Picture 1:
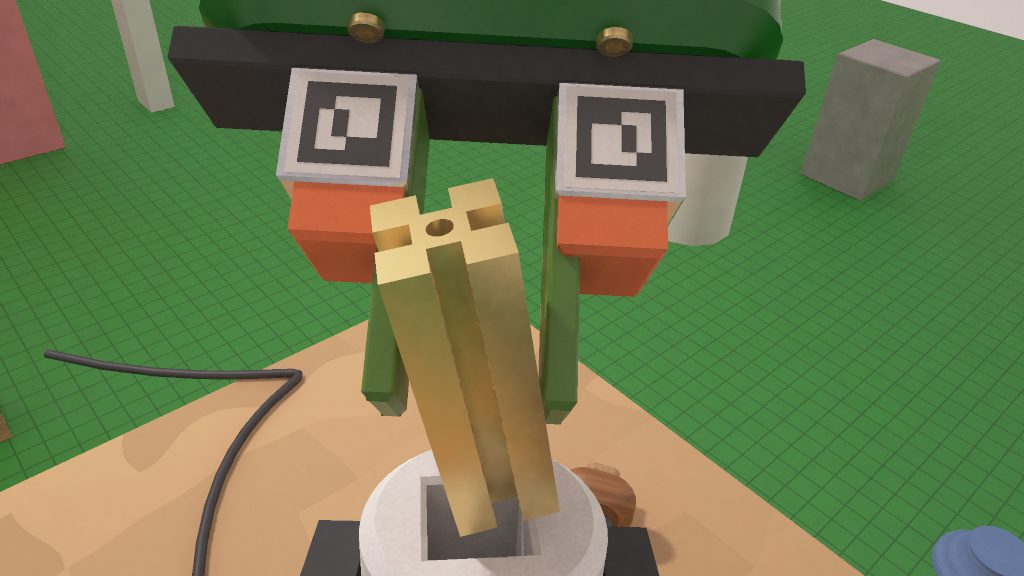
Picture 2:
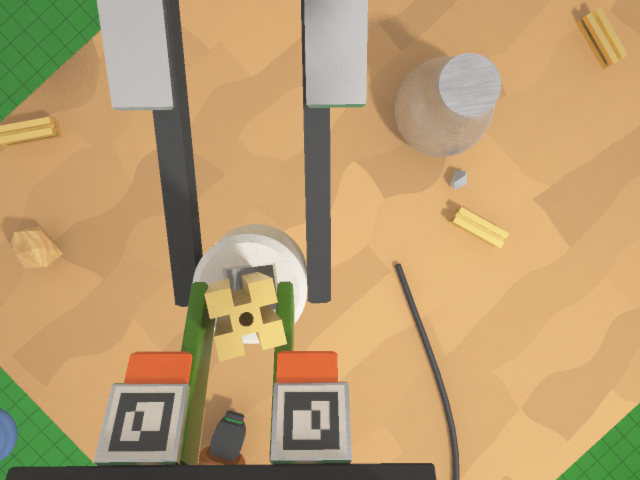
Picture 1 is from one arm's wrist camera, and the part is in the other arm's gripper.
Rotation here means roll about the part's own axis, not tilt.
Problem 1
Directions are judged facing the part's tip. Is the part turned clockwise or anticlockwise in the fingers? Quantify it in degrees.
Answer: Clockwise, 13°
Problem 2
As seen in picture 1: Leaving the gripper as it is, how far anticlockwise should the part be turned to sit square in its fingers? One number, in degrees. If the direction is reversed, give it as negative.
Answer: -13
